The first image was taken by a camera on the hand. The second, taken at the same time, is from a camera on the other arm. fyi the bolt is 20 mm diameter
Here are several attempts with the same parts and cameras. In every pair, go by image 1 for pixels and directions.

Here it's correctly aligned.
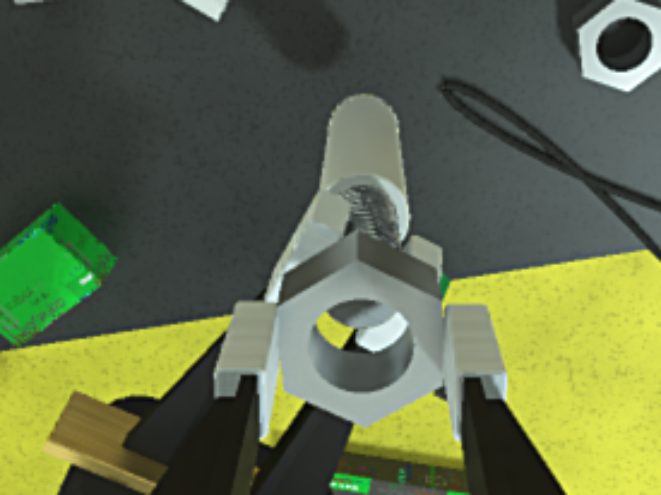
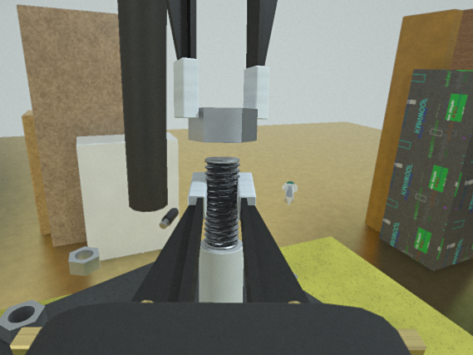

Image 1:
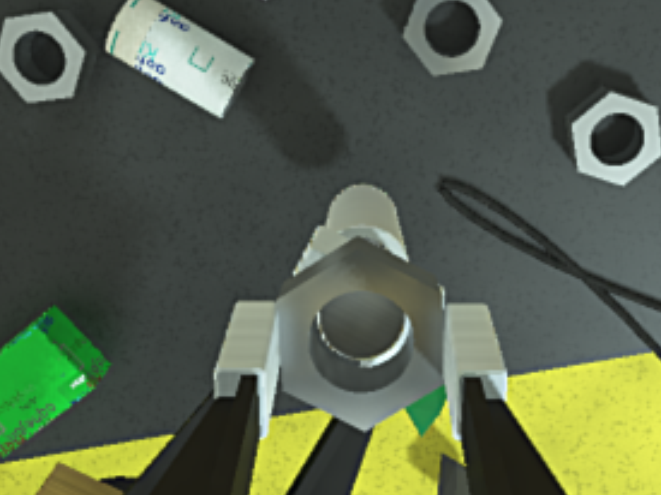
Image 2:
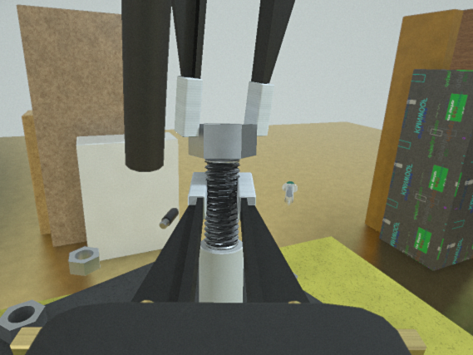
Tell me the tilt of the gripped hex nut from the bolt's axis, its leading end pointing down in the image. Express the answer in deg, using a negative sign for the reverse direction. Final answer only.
0
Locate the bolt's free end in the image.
x=361, y=318
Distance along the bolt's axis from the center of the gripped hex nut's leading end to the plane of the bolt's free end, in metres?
0.0017 m
